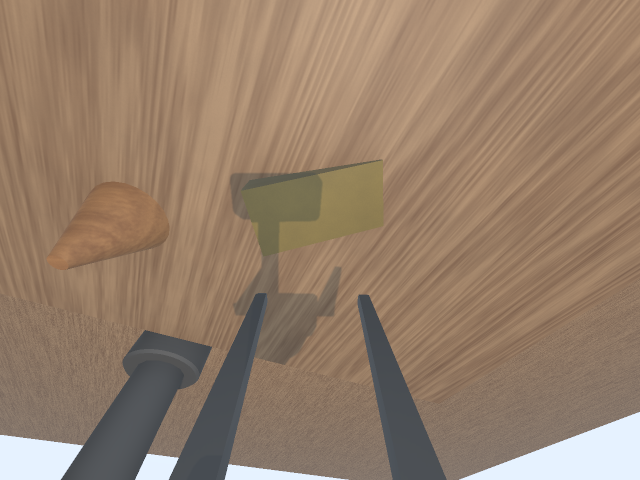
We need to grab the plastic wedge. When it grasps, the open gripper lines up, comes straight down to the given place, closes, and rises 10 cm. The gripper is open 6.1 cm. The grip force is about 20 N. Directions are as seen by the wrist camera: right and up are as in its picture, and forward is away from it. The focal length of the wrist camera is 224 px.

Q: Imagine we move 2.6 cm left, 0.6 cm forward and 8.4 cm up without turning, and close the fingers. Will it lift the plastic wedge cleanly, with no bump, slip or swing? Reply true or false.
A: false

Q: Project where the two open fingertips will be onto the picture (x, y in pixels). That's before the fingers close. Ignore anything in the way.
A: (231, 173) and (319, 176)

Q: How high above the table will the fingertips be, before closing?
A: 1.7 cm

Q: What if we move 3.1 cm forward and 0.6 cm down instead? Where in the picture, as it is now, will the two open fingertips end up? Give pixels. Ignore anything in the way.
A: (276, 294) and (351, 295)

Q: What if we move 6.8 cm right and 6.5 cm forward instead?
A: (354, 279) and (417, 280)

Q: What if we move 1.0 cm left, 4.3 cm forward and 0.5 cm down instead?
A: (267, 290) and (337, 291)

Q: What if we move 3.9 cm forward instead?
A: (278, 284) and (350, 285)
